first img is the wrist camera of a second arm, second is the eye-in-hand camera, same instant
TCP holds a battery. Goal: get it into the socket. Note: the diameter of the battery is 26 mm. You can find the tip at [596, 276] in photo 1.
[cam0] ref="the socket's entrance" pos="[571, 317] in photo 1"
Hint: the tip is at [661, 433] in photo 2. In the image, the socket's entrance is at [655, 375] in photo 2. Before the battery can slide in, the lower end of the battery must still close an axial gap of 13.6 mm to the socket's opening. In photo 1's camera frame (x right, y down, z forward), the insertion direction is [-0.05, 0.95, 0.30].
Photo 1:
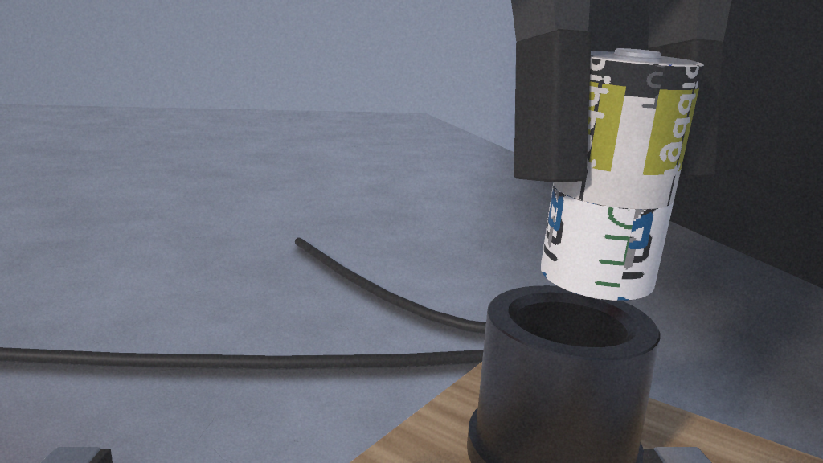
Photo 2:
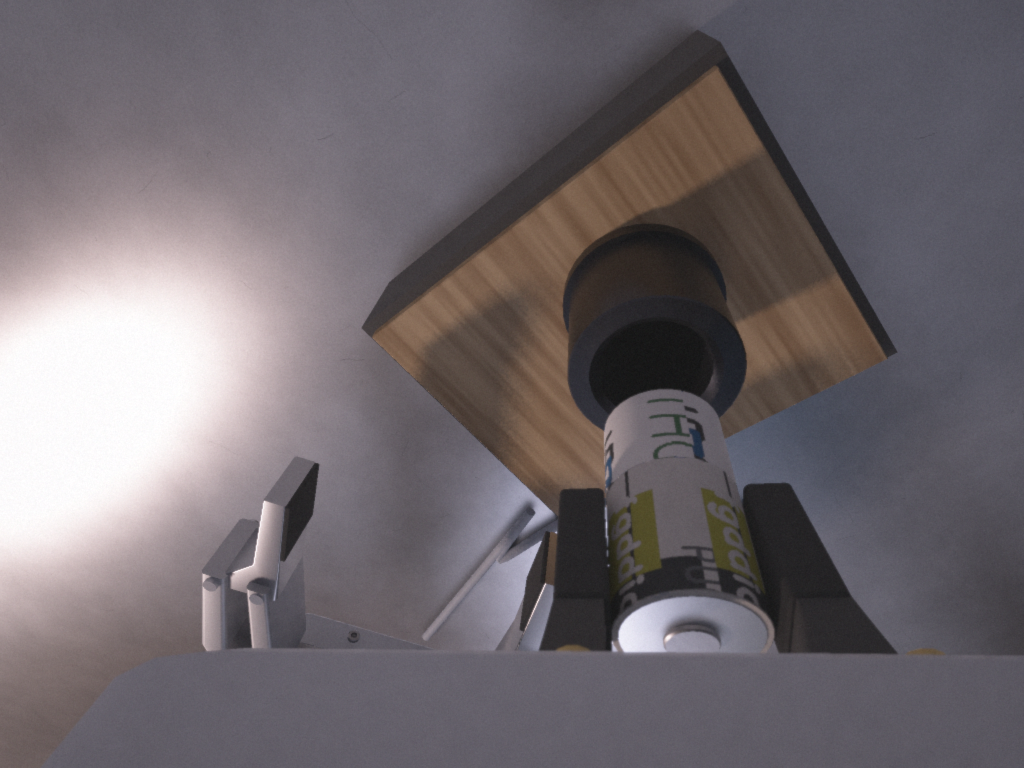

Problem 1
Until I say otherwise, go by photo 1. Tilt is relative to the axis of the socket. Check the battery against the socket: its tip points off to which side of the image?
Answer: Left
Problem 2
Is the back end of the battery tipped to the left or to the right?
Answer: right
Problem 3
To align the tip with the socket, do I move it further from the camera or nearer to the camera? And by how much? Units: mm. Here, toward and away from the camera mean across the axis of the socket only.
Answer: Further, 5.2 mm
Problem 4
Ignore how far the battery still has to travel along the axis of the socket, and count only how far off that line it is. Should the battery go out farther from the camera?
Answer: Yes
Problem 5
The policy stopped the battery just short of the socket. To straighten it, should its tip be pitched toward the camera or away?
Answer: Its tip should be pitched toward the camera.
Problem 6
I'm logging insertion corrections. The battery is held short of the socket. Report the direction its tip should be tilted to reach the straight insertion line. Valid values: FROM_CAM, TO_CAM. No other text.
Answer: TO_CAM
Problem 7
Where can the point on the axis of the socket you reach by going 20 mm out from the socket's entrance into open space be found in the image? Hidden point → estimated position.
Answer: [582, 241]
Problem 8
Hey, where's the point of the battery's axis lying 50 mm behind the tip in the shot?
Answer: [636, 56]
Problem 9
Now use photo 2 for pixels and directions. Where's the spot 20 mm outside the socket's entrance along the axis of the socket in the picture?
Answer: [664, 427]
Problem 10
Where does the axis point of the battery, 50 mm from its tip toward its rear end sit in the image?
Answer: [691, 638]
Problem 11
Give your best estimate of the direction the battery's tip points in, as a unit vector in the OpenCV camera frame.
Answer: [0.10, -0.61, 0.79]
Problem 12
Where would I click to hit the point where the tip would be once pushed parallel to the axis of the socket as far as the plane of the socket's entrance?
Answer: [655, 398]
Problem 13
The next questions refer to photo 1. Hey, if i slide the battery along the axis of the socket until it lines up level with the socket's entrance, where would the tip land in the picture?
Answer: [588, 328]
